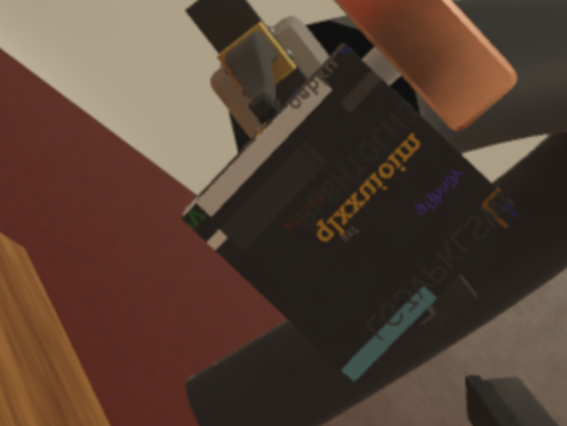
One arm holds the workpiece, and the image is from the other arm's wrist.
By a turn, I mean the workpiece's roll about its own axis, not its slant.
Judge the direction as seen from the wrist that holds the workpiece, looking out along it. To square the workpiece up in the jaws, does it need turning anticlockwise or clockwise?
anticlockwise

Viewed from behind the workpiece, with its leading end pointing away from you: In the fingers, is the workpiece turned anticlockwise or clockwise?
clockwise

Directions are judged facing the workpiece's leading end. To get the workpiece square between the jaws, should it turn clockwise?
yes
